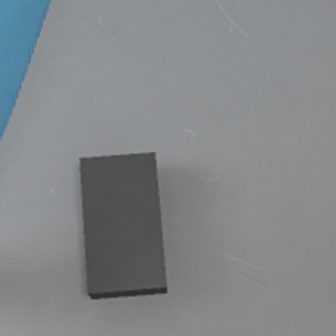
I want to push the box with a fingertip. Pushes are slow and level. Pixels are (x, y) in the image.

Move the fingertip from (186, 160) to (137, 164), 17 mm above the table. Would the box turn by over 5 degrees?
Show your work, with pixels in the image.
In the image, it goes mostly left.
The center of mass is at (123, 226).
The push's line passes above the center of mass.
Pushing left, above the center of mass, turns it counterclockwise.
Answer: Yes.
